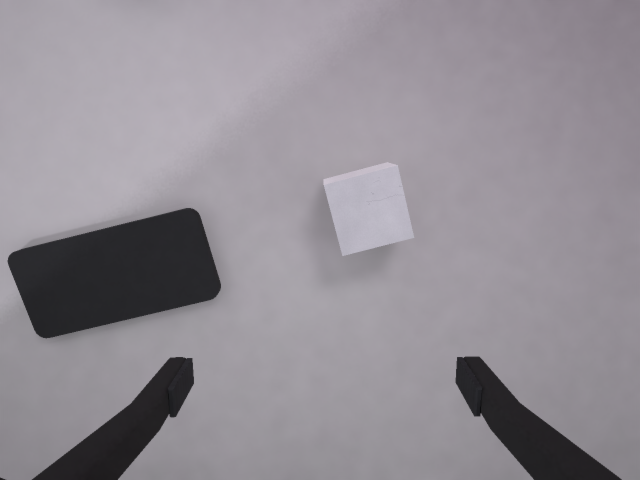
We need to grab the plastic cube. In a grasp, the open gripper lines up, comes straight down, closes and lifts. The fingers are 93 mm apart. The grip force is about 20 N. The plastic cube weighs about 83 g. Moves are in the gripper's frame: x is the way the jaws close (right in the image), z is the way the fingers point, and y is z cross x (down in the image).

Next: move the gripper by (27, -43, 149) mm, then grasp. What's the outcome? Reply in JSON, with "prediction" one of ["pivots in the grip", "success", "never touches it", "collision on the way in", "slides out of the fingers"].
{"prediction": "success"}

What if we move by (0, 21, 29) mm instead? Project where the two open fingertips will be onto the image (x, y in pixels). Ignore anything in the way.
(215, 383) and (433, 382)

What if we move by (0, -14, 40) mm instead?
(217, 296) and (431, 295)

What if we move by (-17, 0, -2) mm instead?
(142, 373) and (408, 373)

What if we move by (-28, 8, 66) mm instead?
(175, 320) and (361, 319)

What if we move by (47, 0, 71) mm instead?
(325, 301) and (509, 301)

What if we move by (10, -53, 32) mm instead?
(233, 210) and (466, 209)

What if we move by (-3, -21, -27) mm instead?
(153, 349) and (477, 348)

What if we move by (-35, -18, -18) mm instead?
(59, 346) and (361, 345)
